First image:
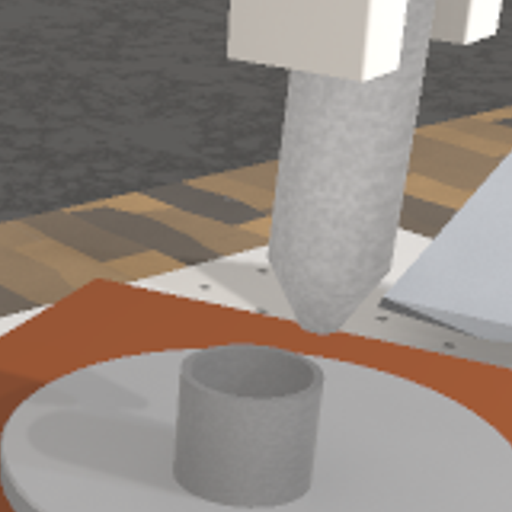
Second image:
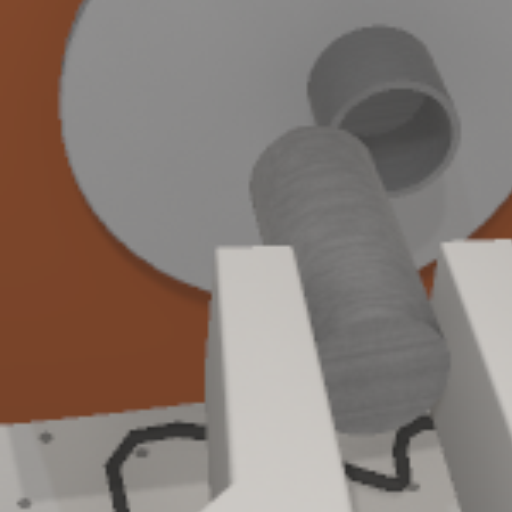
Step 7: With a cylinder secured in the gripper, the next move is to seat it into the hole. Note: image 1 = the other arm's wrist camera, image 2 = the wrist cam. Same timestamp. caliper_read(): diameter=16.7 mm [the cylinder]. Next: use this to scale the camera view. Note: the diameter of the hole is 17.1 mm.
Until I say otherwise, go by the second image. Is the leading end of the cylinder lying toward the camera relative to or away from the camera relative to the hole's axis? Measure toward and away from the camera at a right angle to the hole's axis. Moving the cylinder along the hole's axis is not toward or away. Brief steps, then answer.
The second image: tip at (300, 143), hole at (393, 141)
The first image: tip at (319, 325), hole at (251, 371)
Let g be the gap along the axis, d the offset away from the second image's camera, and s the offset to the right in the second image
s ≈ -12.3 mm
In the second image it looks -4.2 mm out along the axis: 0.56 g + 0.83 d + 0.04 s = -4.2
In the first image it looks 7.3 mm out along the axis: 0.91 g + 0.07 d - 0.4 s = 7.3
Solving: g = 3.1 mm, d = -6.6 mm
=> toward
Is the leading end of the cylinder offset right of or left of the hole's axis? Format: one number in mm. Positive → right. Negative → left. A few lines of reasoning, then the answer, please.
Tip at (300, 143), hole at (393, 141)
Gap along the axis ≈ 3.2 mm
Pushed straight in, it lands at (297, 131)
Its miss has a component of 88.7 px left
Scale that way ≈ 7.19 px/mm
Offset = 88.7 / 7.19 = 12.3 mm
=> -12.3
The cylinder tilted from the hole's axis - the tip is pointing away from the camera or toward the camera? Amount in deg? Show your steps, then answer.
If it were straight, the cylinder would be seen about 33° from end-on
It's seen about 31° from end-on
Its tail end leans 33 - 31 = 2° toward the camera, so its tip points away from the camera
=> away, 2°
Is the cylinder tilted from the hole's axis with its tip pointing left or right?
left
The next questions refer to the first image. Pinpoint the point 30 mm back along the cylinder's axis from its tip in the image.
(348, 122)
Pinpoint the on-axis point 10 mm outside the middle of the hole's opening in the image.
(257, 305)
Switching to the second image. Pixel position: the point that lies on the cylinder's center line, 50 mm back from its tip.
(372, 367)
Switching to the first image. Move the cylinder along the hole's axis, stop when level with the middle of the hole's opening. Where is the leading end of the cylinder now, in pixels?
(316, 346)
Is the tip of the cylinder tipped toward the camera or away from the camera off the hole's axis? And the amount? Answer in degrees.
away, 2°
